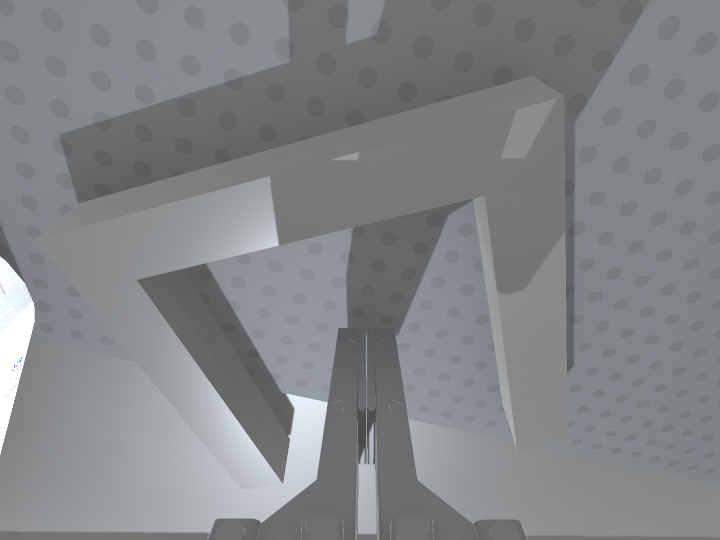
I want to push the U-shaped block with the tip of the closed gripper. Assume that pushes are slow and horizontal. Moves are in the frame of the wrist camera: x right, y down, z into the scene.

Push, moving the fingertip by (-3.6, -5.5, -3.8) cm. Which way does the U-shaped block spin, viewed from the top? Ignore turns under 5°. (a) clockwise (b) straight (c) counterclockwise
b

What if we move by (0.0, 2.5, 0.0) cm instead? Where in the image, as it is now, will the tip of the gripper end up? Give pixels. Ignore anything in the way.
(365, 448)

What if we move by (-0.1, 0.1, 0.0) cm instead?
(363, 359)
